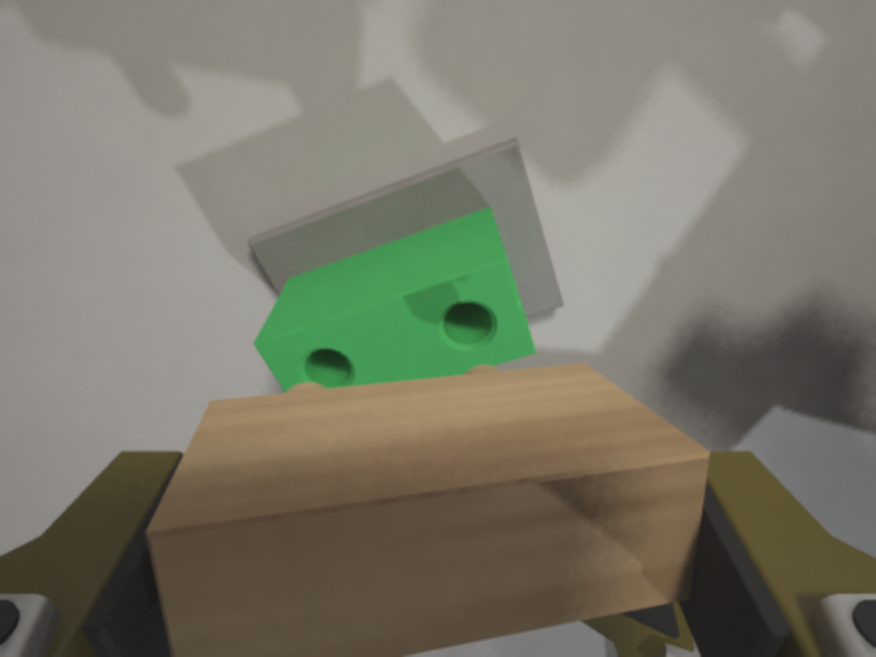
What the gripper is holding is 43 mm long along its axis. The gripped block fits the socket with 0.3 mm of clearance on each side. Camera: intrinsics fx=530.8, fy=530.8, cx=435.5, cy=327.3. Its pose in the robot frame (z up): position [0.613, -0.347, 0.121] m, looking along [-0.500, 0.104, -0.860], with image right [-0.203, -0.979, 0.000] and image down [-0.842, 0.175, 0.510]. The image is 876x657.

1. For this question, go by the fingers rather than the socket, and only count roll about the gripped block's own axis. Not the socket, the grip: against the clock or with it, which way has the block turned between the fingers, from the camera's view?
against

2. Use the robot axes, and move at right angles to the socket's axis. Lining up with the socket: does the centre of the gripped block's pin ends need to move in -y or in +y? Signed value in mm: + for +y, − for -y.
1.3
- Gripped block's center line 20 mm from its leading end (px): [417, 454]
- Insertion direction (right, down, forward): [0.00, -0.51, 0.86]
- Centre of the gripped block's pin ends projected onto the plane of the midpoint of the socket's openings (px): [402, 348]

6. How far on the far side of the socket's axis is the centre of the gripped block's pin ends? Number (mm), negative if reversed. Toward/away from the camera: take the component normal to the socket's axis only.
-0.3

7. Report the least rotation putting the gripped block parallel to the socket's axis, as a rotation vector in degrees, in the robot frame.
[-15, -12, 0]

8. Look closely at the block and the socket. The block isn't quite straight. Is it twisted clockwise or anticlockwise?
clockwise

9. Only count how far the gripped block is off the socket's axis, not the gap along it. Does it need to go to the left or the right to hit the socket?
left

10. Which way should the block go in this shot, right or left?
It should go left.

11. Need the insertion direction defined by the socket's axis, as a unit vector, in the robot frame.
[0.00, 0.00, -1.00]
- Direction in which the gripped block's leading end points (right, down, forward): [-0.20, -0.27, 0.94]
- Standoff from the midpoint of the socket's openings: 14.9 mm
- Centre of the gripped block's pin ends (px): [397, 396]

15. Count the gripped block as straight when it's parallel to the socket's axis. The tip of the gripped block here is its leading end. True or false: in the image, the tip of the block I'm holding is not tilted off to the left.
False

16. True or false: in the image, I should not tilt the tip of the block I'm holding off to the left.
True

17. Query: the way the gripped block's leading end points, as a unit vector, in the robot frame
[-0.20, 0.25, -0.95]
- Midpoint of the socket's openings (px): [395, 349]

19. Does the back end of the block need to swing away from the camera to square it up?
Yes

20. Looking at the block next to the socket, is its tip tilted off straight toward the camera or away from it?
Its tip is tilted off away from the camera.
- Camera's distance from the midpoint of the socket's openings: 10.3 cm
